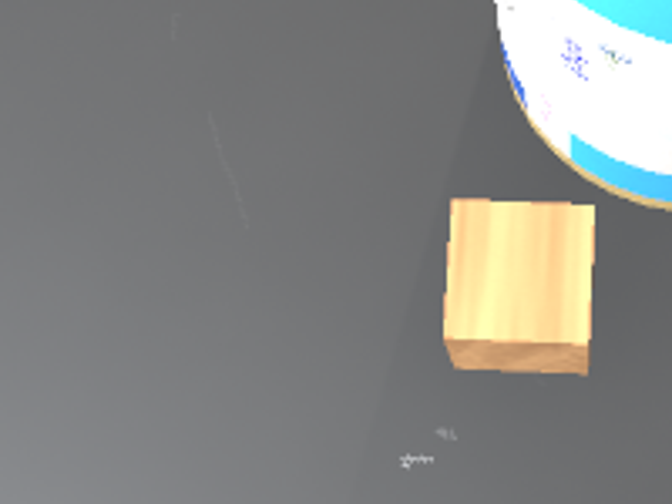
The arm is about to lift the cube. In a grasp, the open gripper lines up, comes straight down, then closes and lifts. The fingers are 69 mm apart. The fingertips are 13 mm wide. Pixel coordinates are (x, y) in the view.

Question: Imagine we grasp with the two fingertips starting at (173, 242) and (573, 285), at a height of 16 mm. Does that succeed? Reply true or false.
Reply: false
